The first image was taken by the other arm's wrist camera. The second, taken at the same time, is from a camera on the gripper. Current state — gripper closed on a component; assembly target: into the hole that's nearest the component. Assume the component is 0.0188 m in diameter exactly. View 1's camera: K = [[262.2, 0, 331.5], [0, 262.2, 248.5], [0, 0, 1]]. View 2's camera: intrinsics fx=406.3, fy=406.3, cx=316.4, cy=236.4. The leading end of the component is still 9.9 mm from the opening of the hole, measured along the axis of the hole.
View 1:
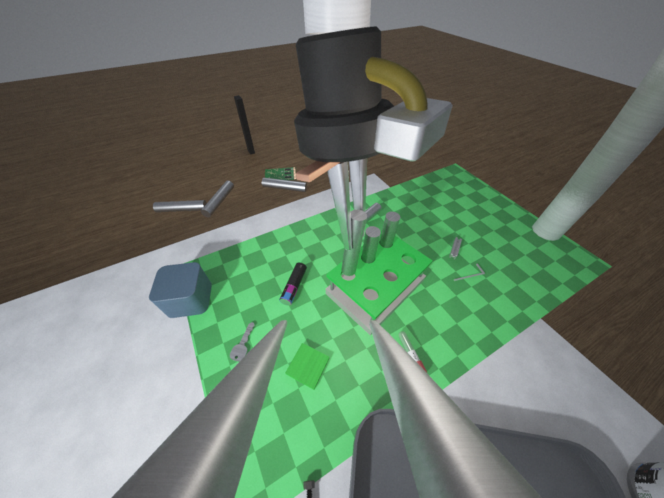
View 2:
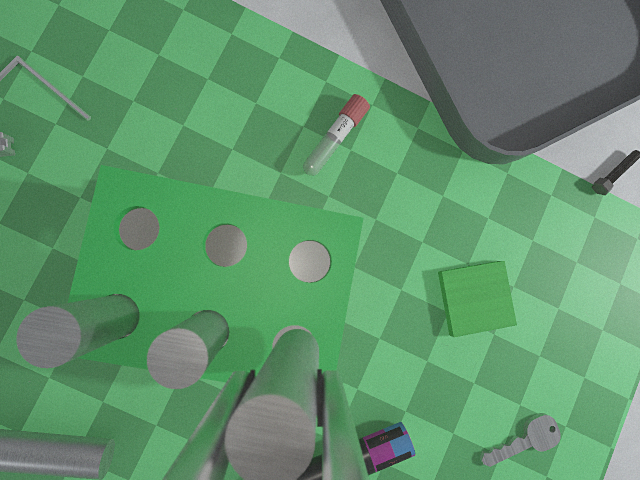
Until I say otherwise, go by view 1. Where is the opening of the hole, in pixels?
(348, 274)

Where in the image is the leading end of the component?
(348, 270)

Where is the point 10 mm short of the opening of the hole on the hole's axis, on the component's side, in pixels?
(348, 269)

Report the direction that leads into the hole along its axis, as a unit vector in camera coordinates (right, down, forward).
[-0.01, 0.64, 0.77]

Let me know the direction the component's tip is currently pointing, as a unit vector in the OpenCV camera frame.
[-0.07, 0.70, 0.71]

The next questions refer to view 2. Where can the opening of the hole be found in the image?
(294, 347)

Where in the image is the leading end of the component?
(297, 351)

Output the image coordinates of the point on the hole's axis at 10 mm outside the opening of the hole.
(295, 352)

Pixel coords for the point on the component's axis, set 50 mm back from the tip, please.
(286, 385)

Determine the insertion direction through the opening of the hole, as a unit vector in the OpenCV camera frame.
[-0.09, 0.07, 0.99]

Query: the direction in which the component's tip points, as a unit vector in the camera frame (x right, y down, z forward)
[0.01, 0.07, 1.00]

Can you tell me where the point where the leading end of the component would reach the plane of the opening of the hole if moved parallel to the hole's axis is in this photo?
(296, 346)

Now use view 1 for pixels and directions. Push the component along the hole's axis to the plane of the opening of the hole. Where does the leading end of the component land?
(348, 274)

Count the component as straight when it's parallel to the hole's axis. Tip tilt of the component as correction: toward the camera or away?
As correction, the tip should be tilted 5° away from the camera.

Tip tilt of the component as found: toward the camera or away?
As found, the tip is tilted 5° toward the camera.

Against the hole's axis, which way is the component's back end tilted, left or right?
right

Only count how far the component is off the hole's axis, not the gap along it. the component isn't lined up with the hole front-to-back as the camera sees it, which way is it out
forward, toward the camera

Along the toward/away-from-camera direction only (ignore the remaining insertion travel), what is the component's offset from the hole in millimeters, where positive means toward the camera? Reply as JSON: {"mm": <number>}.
{"mm": 0.9}

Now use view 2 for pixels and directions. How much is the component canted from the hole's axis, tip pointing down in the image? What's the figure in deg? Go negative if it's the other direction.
0

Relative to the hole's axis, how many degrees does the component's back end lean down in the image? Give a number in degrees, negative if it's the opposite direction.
0
